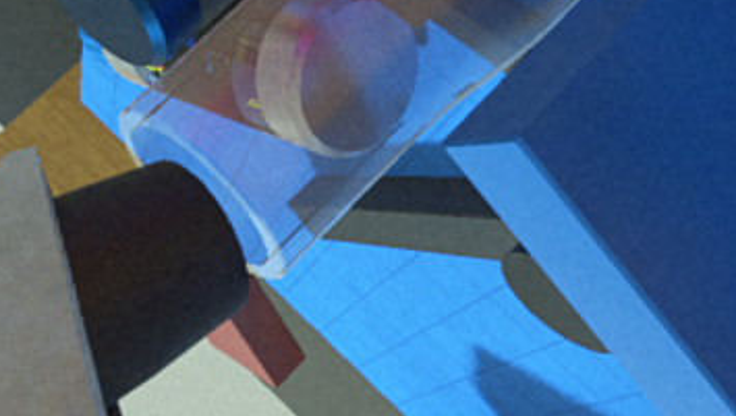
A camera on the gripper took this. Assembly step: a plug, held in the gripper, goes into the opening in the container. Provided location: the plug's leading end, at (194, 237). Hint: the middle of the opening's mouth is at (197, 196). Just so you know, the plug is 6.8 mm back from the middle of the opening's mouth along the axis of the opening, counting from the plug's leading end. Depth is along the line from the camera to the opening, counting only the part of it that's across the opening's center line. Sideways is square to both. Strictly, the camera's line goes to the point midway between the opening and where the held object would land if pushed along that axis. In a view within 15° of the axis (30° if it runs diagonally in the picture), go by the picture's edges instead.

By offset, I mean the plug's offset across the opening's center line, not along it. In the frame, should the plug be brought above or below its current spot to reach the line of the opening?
Above
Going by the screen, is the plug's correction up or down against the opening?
The correction is up on the screen.
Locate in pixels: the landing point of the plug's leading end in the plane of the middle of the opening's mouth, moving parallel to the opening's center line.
(228, 204)
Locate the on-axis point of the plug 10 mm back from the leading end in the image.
(135, 268)
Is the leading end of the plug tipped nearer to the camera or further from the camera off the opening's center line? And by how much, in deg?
12° further
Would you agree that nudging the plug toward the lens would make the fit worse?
Yes
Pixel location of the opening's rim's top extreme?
(131, 129)
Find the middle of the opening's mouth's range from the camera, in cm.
17.4 cm
